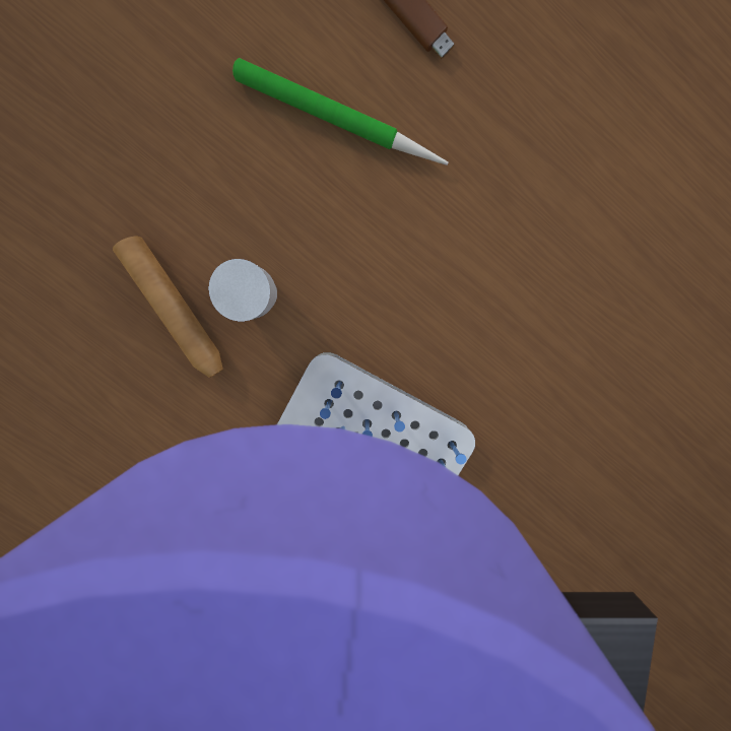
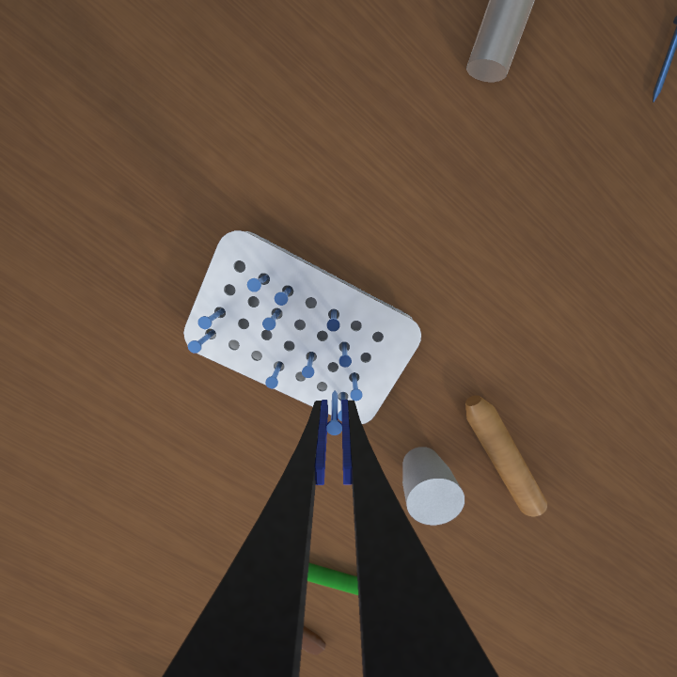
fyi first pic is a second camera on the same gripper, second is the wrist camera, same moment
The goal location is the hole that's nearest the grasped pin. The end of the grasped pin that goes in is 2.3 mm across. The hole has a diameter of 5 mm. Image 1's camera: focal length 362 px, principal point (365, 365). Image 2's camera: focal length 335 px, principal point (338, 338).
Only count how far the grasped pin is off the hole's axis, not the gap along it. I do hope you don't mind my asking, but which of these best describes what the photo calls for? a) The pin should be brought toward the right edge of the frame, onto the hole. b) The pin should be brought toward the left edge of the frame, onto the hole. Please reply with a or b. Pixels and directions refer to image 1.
a

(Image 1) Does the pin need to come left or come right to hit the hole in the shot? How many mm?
Right, 1.1 mm
